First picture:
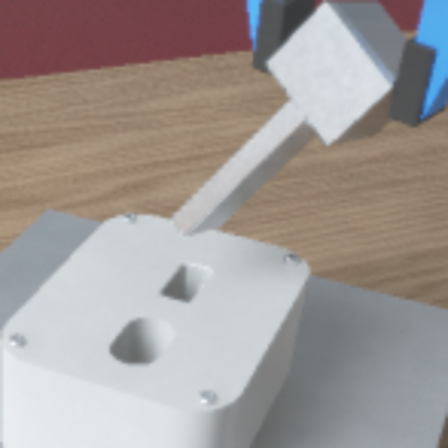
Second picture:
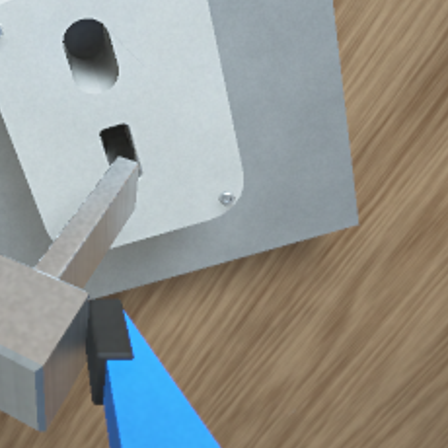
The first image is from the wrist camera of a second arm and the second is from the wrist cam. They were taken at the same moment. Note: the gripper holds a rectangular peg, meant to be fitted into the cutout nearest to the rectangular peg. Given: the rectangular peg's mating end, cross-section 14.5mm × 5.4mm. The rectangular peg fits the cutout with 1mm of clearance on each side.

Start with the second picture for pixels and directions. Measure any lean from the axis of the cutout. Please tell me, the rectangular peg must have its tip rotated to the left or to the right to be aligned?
To the left.
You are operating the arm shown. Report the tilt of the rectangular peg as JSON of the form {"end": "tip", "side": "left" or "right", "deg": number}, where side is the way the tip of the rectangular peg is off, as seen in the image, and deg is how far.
{"end": "tip", "side": "right", "deg": 35}
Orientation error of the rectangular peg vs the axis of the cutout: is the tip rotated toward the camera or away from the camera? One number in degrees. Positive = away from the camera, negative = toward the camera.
-1
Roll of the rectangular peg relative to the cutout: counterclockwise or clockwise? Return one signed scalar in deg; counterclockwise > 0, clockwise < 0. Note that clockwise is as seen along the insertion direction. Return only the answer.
-20
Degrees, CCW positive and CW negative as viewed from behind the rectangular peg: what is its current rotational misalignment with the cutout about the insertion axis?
-20°
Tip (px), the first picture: (194, 224)
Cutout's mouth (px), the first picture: (186, 281)
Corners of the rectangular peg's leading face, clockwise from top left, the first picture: (171, 221), (204, 212), (215, 227), (182, 236)
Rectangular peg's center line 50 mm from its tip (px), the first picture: (358, 65)
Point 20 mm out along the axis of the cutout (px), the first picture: (195, 205)
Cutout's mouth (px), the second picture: (121, 155)
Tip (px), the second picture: (127, 182)
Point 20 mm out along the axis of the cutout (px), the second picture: (134, 195)
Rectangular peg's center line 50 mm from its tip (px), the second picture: (11, 347)
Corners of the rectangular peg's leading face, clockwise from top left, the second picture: (120, 157), (138, 162), (134, 205), (117, 200)
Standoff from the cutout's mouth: 16.0 mm
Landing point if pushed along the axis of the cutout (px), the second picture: (117, 151)
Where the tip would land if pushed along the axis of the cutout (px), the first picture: (186, 285)
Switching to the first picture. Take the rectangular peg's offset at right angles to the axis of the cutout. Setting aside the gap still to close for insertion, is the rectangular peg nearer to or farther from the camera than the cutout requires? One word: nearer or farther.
nearer
